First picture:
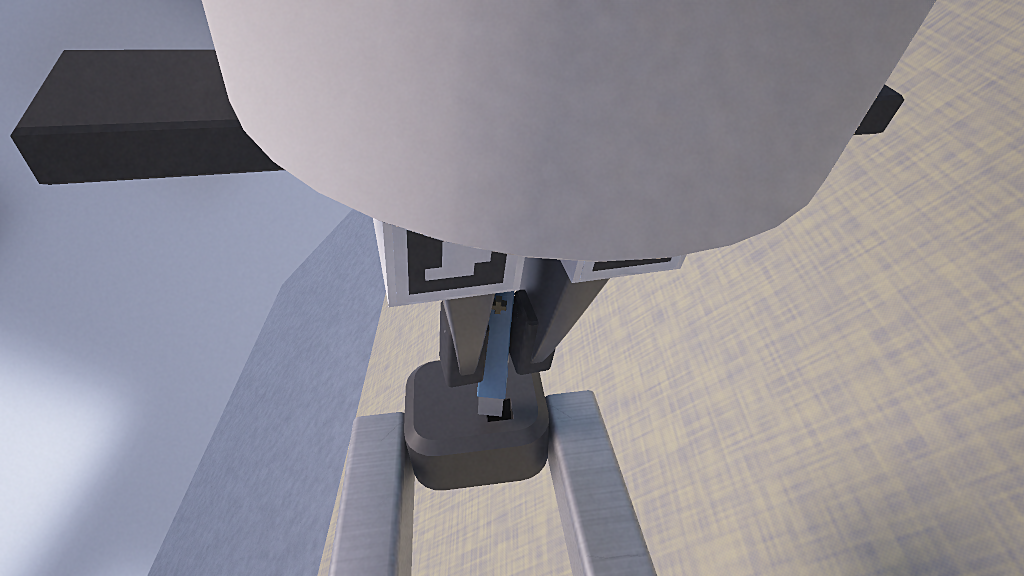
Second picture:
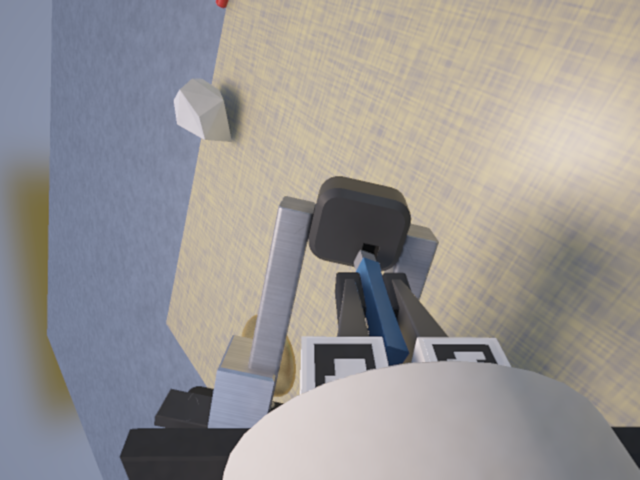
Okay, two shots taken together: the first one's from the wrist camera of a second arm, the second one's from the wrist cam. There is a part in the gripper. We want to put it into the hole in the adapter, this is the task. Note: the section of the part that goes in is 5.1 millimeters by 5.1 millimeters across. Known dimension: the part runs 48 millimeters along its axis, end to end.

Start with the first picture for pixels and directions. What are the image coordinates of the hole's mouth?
(499, 409)
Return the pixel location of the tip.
(490, 406)
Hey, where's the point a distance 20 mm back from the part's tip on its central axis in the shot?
(496, 339)
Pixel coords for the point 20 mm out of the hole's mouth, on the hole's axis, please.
(494, 346)
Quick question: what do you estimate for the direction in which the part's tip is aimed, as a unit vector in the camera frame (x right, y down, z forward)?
[-0.08, 0.78, 0.63]
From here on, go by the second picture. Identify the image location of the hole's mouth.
(369, 252)
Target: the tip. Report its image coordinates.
(363, 258)
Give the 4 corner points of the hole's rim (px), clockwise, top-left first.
(363, 243), (379, 246), (375, 260), (359, 257)
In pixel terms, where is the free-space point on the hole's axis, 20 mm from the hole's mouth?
(372, 282)
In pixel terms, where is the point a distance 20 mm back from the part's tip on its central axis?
(372, 291)
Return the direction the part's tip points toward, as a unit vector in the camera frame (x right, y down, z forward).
[-0.03, -0.44, 0.90]
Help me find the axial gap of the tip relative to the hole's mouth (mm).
3 mm
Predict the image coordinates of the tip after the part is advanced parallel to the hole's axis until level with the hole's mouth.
(363, 254)
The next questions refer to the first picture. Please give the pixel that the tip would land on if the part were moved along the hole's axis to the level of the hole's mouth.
(491, 415)
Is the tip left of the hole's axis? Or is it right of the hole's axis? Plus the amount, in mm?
Left, 2 mm
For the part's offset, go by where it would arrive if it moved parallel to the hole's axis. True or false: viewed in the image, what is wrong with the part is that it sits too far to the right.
False
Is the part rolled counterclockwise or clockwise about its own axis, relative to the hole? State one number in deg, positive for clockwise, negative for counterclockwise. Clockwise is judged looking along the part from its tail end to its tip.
11
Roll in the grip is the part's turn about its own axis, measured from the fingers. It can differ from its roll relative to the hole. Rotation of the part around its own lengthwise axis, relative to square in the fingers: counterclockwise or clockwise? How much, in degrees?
Clockwise, 20°
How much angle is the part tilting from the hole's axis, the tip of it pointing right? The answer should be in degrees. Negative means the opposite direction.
-6
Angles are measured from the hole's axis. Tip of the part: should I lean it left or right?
Right.
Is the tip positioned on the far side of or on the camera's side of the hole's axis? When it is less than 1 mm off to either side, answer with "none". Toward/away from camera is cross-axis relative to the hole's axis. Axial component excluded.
Camera's side
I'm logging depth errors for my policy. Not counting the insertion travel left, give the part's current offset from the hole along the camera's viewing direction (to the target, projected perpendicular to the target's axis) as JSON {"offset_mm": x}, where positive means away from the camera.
{"offset_mm": -1}
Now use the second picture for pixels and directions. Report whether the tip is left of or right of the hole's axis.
Left
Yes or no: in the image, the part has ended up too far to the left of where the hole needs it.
Yes
